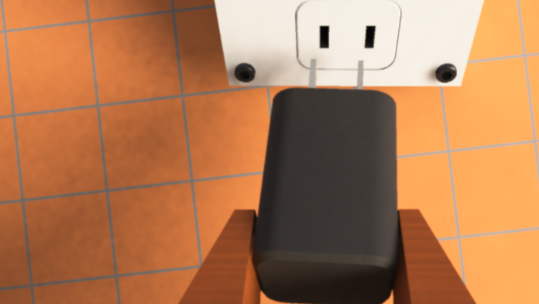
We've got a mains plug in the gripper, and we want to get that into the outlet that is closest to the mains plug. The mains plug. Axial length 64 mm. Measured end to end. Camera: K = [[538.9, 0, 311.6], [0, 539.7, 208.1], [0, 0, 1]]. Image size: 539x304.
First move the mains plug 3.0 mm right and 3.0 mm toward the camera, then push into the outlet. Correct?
Not yet. Tilt the mains plug's back end 3 degrees right and 7 degrees toward the camera, pivoting on its tip. Then make that move, and guide it straight in.
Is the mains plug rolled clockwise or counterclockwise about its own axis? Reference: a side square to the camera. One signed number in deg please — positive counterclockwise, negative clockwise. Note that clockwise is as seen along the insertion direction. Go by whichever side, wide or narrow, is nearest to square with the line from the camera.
2
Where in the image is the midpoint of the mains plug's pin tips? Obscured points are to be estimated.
[337, 67]
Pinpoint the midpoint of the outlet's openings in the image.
[347, 37]
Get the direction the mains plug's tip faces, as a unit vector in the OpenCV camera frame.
[0.07, -0.87, 0.49]
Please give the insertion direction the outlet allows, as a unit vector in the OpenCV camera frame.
[0.01, -0.80, 0.60]
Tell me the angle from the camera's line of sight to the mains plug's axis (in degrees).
46 degrees
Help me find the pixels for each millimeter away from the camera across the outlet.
3.1
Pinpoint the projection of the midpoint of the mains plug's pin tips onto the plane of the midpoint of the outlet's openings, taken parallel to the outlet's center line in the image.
[336, 46]
